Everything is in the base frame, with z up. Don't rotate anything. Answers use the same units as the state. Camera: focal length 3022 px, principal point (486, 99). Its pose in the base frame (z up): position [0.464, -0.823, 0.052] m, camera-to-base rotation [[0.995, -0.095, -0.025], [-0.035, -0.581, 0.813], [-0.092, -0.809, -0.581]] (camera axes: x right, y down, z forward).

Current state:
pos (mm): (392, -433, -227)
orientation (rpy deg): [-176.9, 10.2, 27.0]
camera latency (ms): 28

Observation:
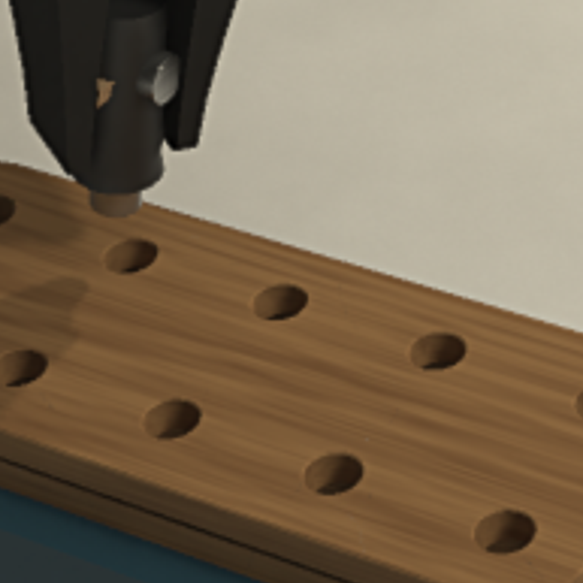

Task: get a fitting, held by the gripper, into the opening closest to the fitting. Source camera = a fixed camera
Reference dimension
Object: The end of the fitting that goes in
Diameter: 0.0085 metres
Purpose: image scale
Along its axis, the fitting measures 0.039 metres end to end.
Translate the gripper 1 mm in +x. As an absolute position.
(393, -433, -227)
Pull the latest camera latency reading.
28 ms
